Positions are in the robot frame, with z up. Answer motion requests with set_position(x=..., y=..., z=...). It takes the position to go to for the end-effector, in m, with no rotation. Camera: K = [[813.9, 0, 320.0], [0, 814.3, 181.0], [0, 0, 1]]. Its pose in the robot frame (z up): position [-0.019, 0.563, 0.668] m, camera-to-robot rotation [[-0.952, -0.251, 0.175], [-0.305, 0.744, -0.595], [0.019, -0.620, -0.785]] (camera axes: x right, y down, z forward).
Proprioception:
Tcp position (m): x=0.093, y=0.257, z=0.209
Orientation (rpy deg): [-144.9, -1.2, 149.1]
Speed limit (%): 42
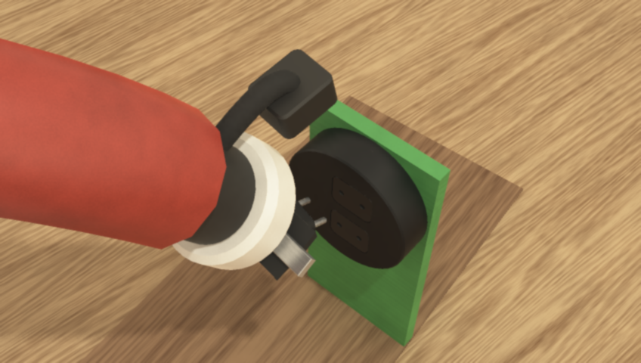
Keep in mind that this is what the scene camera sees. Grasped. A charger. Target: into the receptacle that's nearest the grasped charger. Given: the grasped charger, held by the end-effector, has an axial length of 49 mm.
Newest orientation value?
[-144.9, -1.2, 149.1]

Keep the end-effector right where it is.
set_position(x=0.093, y=0.257, z=0.209)
